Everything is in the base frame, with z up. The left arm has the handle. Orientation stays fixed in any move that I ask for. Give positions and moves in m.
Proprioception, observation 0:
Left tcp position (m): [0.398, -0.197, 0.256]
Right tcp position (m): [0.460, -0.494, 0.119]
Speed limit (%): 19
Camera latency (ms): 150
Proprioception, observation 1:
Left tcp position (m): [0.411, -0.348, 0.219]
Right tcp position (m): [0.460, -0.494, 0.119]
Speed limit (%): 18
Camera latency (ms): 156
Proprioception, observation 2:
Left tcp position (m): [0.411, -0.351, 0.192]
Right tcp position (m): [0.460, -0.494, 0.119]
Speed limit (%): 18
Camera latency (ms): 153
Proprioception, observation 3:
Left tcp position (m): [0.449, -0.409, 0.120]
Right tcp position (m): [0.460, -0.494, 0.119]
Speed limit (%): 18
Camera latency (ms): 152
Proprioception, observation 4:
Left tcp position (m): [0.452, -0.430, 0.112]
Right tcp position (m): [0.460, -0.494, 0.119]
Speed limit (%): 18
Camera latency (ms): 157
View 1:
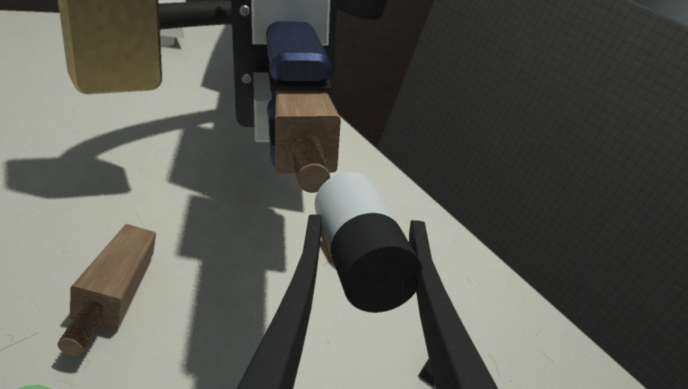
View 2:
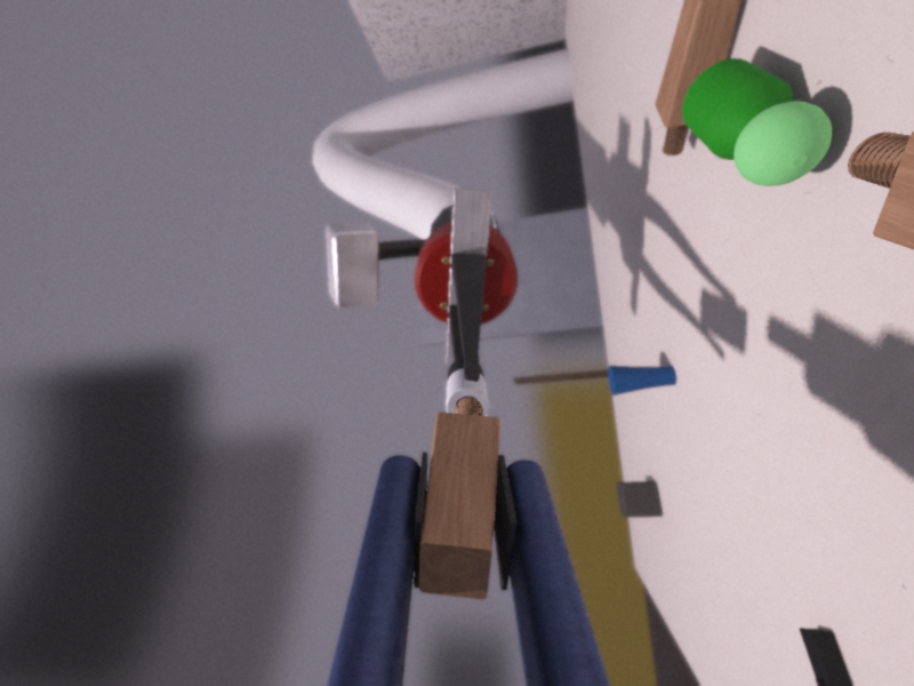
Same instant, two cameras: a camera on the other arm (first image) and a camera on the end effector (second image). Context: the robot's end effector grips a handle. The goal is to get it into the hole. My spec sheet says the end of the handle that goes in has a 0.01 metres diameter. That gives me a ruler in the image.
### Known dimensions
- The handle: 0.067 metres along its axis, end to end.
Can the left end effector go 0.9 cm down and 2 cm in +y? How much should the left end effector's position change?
[0.000, 0.020, -0.009]
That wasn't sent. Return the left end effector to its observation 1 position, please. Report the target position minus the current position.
[-0.041, 0.082, 0.107]
